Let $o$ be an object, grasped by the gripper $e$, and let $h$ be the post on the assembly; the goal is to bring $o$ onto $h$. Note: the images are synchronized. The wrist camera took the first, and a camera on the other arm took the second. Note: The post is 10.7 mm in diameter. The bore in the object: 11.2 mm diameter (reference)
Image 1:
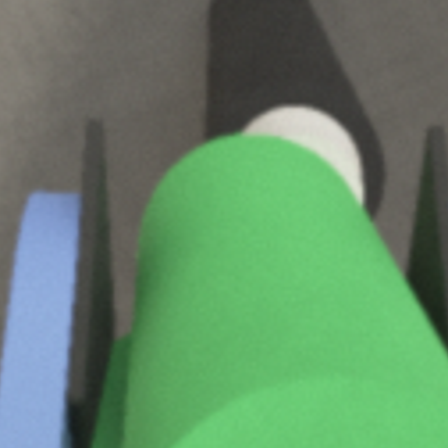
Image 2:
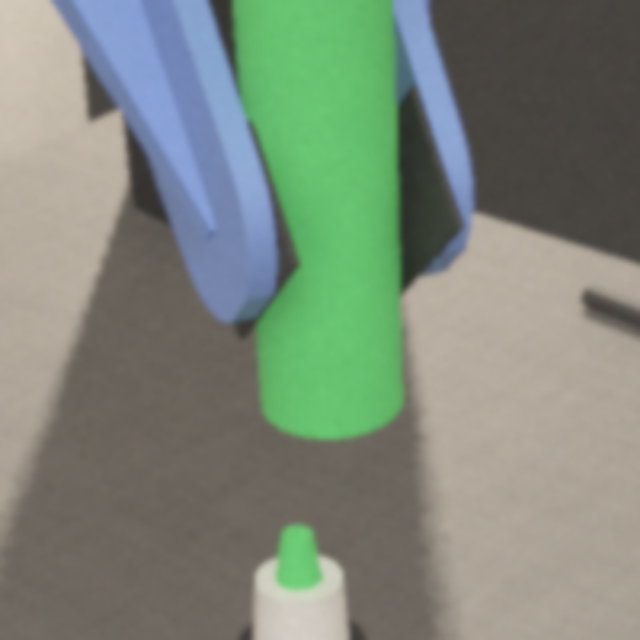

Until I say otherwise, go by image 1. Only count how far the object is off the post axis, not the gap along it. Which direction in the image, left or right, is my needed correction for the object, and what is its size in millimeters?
Right, 4.0 mm
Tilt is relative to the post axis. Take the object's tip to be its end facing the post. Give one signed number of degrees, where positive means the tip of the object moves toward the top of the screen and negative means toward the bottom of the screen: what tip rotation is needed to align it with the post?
1.7
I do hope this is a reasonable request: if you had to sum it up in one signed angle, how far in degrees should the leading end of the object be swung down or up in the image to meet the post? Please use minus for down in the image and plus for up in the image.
+1.7°
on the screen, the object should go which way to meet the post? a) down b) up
a
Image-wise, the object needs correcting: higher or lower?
Lower
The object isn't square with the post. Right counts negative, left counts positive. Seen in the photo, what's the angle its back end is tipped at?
-1.7°
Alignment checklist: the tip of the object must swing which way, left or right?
right
